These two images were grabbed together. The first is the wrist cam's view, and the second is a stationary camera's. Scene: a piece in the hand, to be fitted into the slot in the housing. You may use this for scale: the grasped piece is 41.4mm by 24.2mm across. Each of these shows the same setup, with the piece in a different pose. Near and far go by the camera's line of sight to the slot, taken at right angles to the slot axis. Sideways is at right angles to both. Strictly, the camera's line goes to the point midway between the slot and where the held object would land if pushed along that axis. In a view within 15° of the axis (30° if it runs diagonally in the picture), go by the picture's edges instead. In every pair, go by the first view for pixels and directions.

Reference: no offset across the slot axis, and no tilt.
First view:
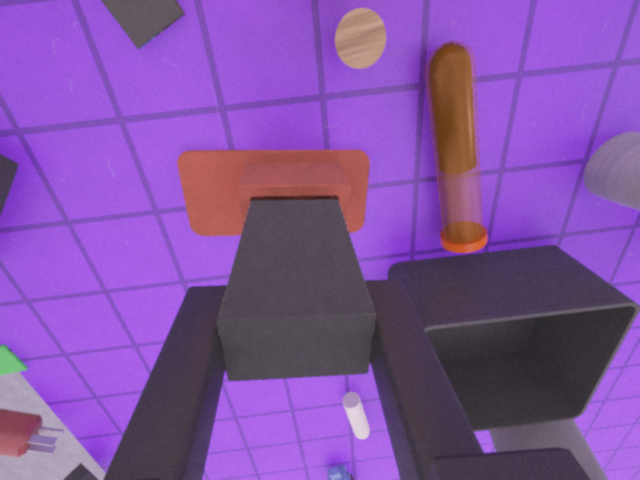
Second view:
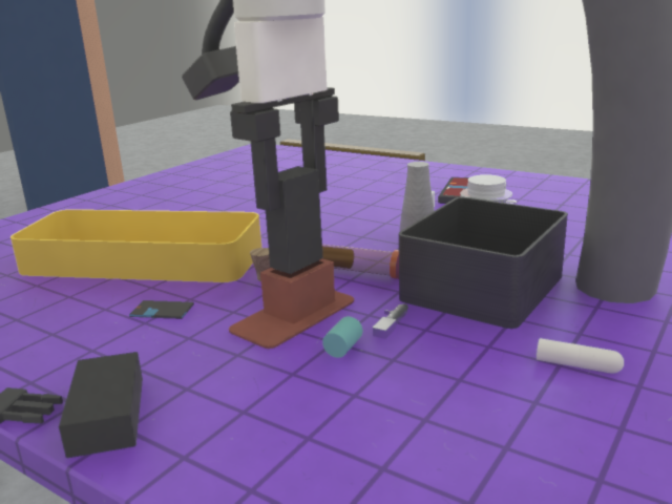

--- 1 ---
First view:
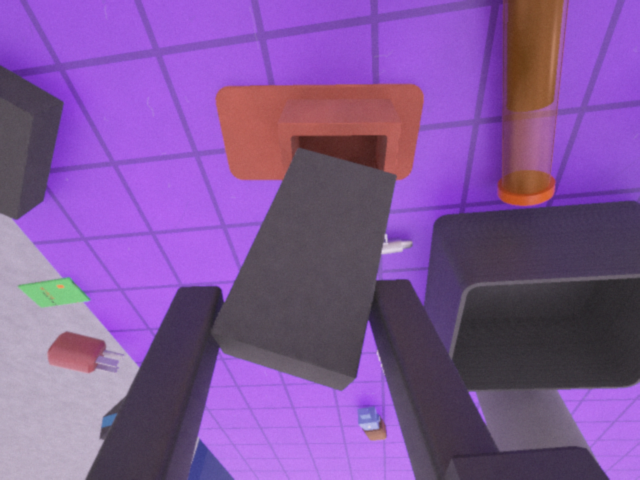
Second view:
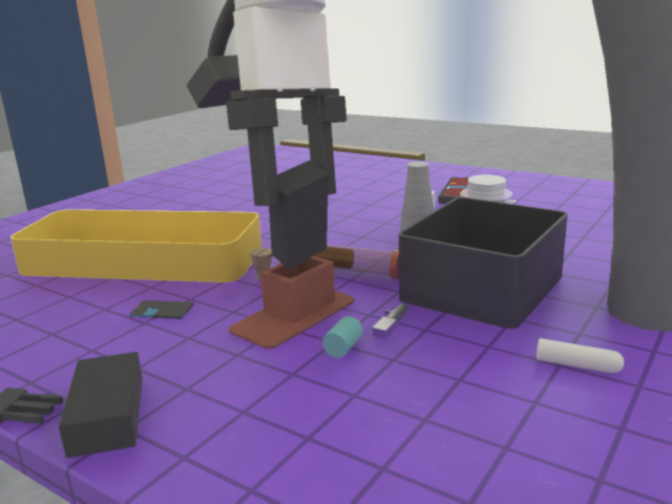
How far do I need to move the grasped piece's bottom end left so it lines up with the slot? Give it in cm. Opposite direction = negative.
0.15

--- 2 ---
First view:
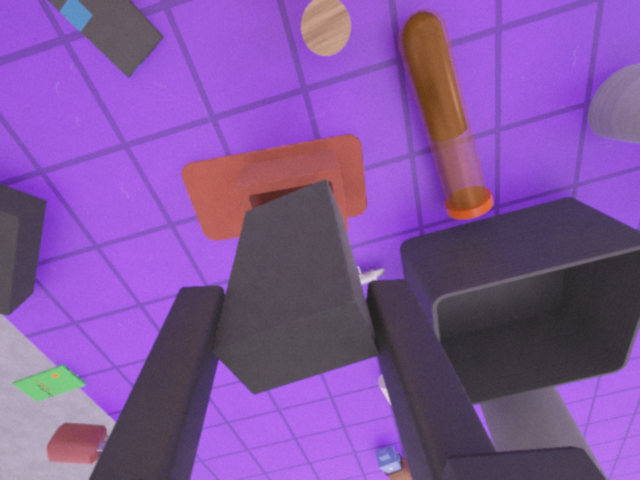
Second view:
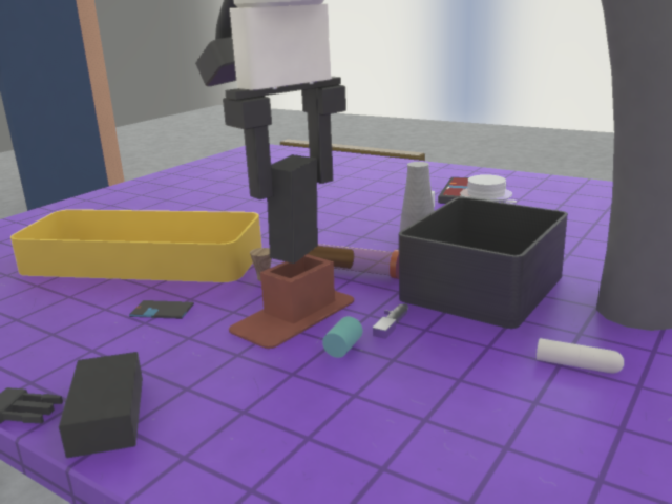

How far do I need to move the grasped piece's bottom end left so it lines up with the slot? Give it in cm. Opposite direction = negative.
0.02

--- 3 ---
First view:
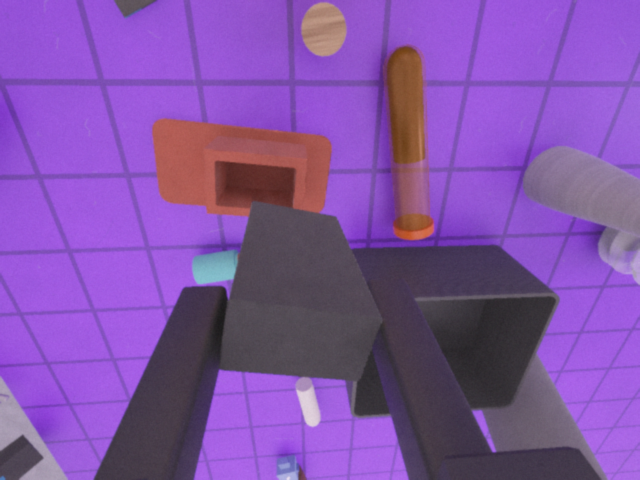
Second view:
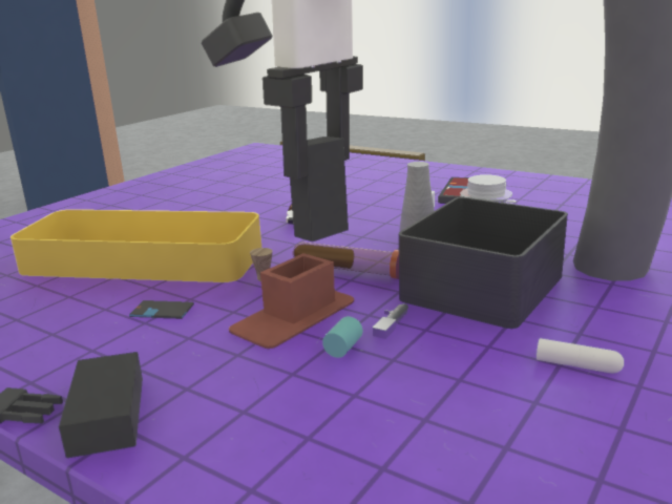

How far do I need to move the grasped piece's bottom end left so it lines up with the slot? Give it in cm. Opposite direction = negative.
2.08

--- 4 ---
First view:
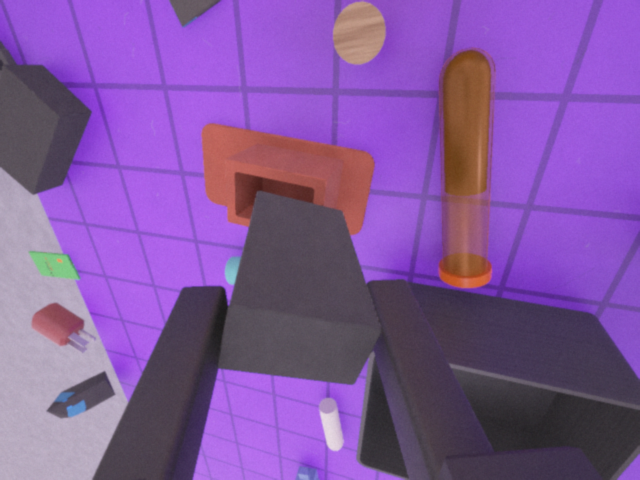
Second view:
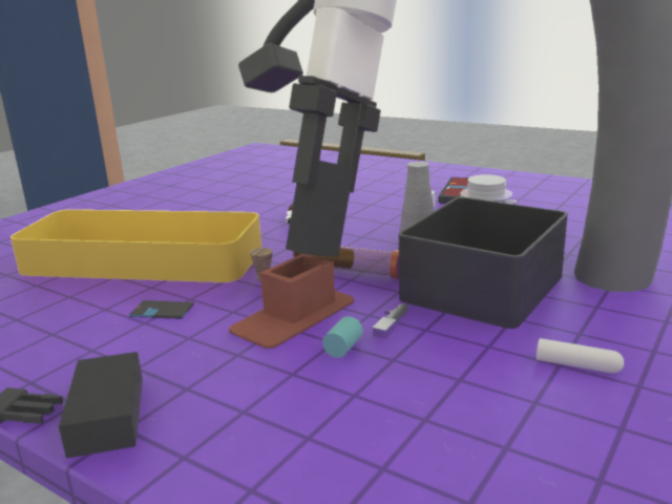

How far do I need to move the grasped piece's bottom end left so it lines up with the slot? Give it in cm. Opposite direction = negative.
1.49

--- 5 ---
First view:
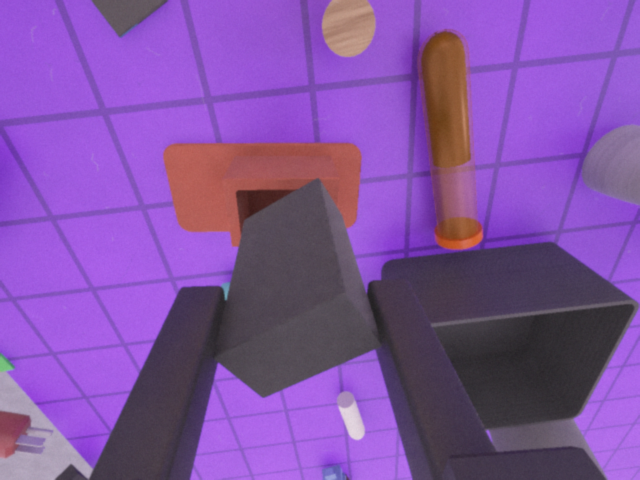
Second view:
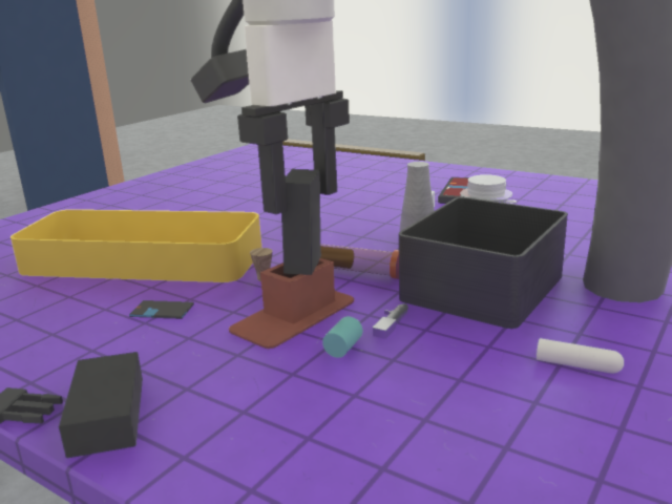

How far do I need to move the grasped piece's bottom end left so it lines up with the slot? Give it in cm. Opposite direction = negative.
0.51
